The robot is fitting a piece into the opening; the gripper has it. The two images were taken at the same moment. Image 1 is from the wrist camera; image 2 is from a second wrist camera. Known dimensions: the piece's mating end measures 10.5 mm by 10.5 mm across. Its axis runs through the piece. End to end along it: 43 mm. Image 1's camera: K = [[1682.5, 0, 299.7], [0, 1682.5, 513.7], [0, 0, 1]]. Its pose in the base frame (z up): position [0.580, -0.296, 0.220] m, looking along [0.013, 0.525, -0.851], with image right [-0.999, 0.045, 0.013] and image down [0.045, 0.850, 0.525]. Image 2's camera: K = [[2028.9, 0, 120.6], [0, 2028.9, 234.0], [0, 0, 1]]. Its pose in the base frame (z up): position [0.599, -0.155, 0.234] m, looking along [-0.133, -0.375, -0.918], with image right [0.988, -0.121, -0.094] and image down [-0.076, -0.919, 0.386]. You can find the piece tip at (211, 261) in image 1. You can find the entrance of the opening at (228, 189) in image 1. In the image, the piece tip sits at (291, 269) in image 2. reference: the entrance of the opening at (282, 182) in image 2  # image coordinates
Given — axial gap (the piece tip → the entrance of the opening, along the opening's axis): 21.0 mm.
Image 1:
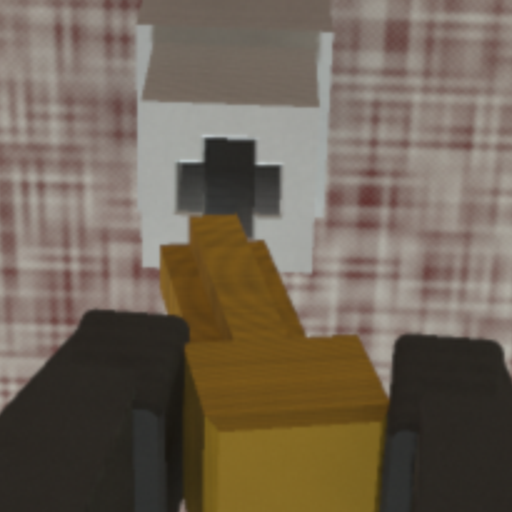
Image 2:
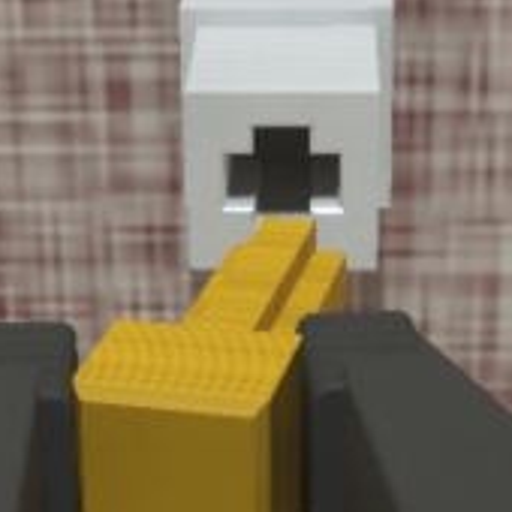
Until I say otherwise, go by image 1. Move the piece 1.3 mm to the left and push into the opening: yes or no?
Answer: No. That move goes the wrong way. Swing the piece's rear end 11° to the left, pivoting on its tip. Shift the piece 1.3 mm to the right. Then push it straight in.
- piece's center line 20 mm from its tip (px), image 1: (246, 356)
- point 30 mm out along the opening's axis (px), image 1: (221, 303)
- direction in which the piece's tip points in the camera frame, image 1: [-0.20, -0.55, 0.81]
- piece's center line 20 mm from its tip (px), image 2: (241, 358)
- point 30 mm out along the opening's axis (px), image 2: (274, 306)
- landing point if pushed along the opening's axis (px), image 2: (294, 185)
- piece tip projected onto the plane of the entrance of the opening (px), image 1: (217, 185)
